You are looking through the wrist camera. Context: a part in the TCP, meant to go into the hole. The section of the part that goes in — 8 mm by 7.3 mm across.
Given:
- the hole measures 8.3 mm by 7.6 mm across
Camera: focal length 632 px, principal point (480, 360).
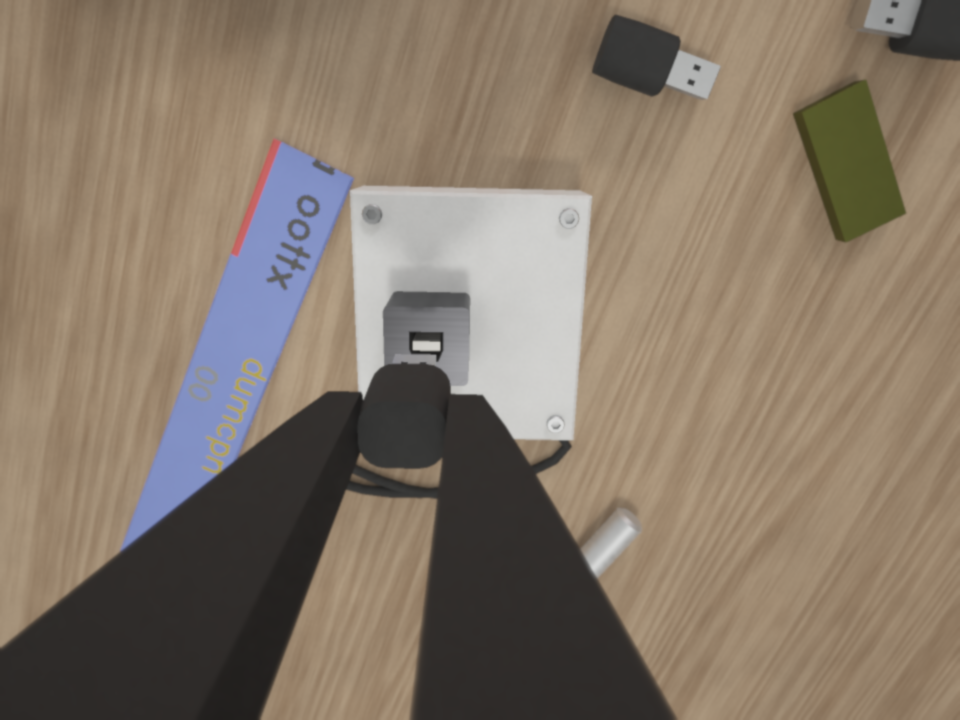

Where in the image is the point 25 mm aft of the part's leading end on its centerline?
(404, 424)

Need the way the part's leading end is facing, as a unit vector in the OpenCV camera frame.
[-0.02, -0.32, 0.95]

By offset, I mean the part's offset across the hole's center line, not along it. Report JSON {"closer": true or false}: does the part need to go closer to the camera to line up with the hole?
{"closer": false}

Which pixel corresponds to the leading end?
(415, 371)

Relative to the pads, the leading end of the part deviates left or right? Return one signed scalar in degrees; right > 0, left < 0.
-1

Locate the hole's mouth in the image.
(426, 347)

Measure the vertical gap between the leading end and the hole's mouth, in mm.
26.1 mm

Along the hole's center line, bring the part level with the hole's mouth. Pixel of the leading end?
(426, 334)

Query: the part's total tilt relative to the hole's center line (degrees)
1°
